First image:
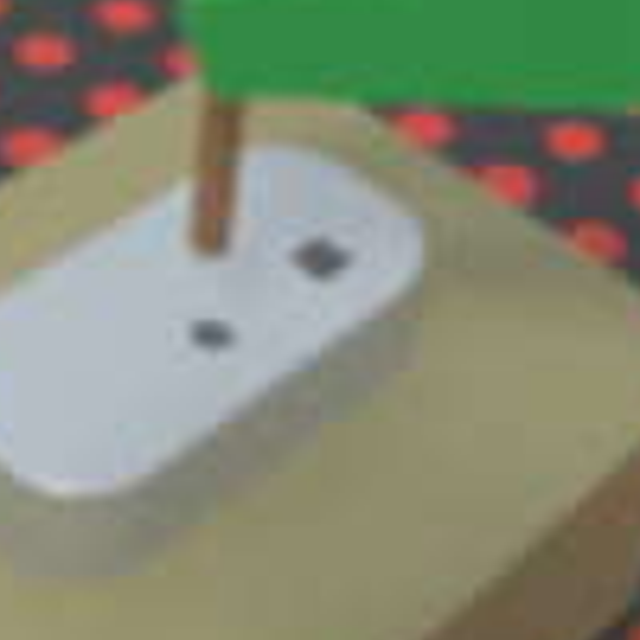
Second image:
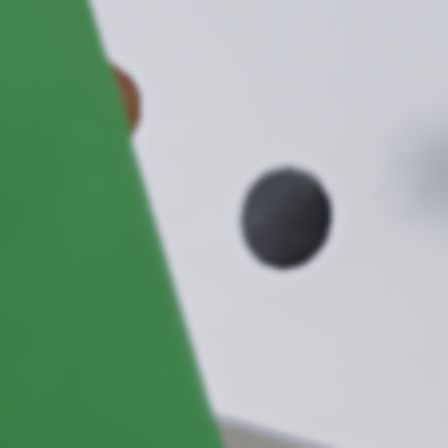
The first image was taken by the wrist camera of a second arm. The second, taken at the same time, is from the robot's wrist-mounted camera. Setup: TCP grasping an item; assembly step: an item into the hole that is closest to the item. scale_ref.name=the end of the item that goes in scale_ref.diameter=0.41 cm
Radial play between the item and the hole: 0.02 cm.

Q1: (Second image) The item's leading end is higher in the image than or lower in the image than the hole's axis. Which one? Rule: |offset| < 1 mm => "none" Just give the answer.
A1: none

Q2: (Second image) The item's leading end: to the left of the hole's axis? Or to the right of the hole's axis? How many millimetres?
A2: left, 2.7 mm
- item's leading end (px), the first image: [208, 249]
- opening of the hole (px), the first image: [213, 333]
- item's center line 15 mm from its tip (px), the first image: [221, 130]
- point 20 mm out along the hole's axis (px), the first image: [229, 186]
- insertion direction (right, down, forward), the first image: [-0.03, 0.70, 0.71]
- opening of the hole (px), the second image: [284, 217]
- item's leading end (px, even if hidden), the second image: [105, 116]
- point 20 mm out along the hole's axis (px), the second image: [105, 68]
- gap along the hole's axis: 13.9 mm
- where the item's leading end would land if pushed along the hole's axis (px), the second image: [228, 214]
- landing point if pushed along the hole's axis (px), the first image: [198, 349]
